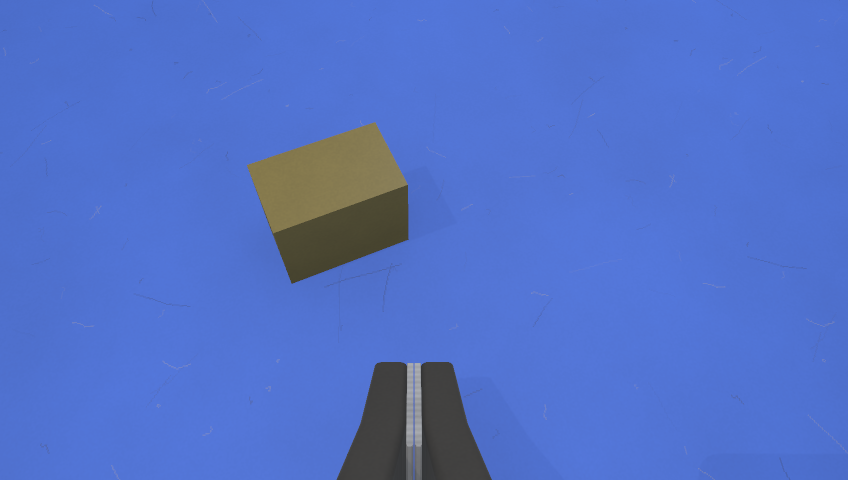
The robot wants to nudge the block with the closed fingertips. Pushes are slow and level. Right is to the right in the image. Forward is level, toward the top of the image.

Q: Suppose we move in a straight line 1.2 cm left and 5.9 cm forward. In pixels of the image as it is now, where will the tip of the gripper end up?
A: [374, 203]

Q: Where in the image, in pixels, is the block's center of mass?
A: [332, 204]

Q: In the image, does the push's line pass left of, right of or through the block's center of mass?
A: Right of it

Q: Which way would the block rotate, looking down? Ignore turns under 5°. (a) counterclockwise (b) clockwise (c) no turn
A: a
